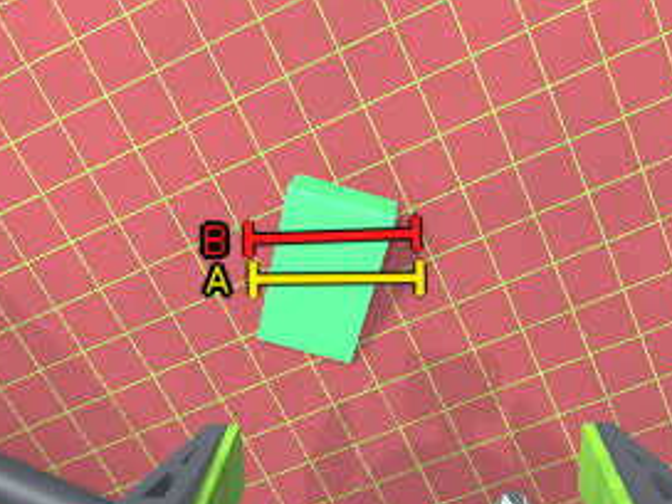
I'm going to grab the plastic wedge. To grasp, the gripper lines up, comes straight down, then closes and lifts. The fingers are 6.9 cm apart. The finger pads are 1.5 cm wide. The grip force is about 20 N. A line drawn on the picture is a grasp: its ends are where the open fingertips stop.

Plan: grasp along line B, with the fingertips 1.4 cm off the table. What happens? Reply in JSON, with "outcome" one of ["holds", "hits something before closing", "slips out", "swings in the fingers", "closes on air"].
{"outcome": "holds"}
